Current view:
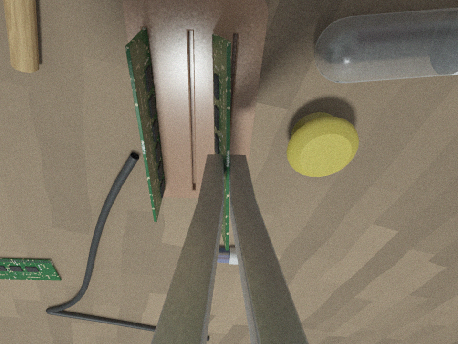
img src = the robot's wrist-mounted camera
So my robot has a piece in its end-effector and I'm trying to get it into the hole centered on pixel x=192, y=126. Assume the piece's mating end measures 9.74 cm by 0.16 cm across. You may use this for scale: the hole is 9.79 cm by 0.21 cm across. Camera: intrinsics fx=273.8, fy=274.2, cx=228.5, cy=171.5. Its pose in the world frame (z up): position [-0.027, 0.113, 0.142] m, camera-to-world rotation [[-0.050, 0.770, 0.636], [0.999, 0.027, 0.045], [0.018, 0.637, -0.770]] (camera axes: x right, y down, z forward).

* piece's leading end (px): [215, 136]
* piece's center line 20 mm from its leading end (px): [222, 153]
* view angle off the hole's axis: 31°
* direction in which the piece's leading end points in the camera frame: [-0.20, -0.50, 0.85]
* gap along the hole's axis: 11 mm
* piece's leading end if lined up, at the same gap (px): [190, 137]
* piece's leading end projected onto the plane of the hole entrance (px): [215, 126]
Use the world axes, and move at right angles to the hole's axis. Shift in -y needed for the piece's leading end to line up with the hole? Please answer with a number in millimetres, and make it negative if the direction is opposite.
13
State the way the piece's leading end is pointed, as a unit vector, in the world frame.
[0.17, -0.17, -0.97]
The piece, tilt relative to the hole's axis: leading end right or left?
left
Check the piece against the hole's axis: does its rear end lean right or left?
right
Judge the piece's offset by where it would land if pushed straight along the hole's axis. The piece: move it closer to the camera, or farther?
Farther
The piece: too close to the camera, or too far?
Too close
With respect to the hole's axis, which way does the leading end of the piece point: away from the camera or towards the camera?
away
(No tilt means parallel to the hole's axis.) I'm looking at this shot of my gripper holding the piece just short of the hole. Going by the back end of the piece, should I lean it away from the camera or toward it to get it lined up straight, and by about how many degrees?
Away from the camera, 11°
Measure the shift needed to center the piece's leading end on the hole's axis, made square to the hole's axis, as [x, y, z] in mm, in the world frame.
[0.7, -13.1, 0.0]
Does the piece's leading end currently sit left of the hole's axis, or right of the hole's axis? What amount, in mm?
13 mm right
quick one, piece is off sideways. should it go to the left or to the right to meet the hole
to the left
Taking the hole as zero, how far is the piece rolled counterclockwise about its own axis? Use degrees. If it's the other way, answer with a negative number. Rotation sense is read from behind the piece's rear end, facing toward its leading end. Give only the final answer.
2
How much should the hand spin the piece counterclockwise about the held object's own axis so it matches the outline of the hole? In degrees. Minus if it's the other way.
-2
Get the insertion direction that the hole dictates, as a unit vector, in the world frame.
[0.00, 0.00, -1.00]
